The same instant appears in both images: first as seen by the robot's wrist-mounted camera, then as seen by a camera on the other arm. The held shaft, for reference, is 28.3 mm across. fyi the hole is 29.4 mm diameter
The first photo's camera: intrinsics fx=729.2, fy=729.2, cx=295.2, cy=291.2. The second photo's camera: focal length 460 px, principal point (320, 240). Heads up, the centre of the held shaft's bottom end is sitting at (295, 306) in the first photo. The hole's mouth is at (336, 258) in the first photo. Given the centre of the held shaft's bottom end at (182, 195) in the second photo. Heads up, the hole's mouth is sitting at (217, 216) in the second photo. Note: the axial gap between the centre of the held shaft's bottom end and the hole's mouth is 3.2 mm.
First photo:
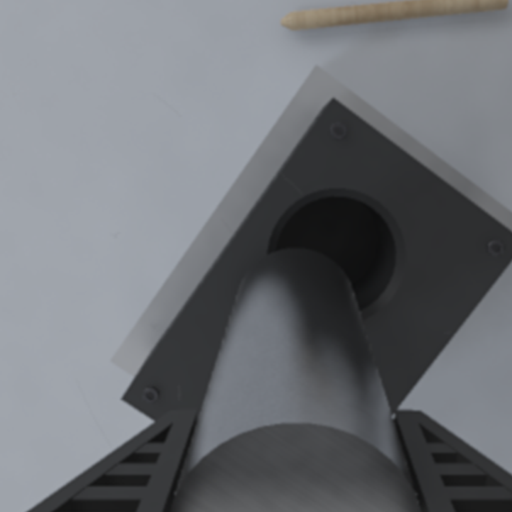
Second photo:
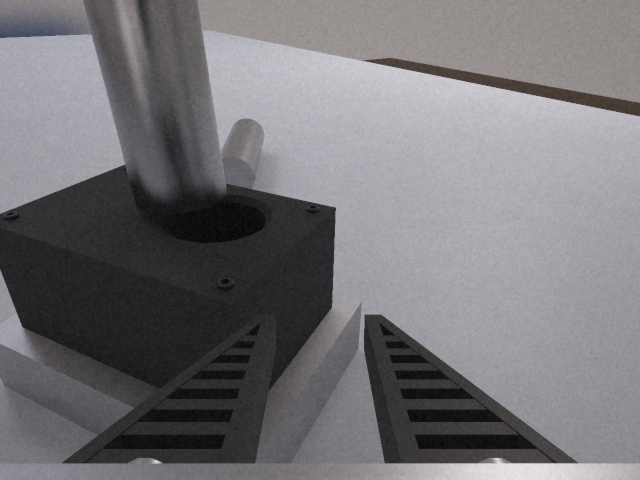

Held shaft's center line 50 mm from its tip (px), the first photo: (295, 384)
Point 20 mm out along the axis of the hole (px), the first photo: (344, 271)
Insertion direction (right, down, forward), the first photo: [-0.02, -0.19, 0.98]
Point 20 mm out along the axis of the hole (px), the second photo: (211, 153)
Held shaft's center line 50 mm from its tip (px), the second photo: (146, 22)
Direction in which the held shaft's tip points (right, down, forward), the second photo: [0.05, 0.88, 0.48]
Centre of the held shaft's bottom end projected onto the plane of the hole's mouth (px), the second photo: (183, 204)
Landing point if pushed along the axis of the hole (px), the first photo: (295, 303)
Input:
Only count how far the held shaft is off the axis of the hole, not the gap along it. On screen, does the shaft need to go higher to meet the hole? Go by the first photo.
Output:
Yes
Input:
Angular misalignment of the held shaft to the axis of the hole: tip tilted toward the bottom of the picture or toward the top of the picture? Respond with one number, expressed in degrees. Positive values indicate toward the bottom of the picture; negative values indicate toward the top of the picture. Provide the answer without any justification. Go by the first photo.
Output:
-3.5
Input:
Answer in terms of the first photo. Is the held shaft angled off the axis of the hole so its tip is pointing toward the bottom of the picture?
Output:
No
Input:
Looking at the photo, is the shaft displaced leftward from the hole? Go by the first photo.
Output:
Yes
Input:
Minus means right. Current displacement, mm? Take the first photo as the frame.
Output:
10 mm
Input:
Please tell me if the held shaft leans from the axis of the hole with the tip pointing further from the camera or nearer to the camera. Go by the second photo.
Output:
Nearer
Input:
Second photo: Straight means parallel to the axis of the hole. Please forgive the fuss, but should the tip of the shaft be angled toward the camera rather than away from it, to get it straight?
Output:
No
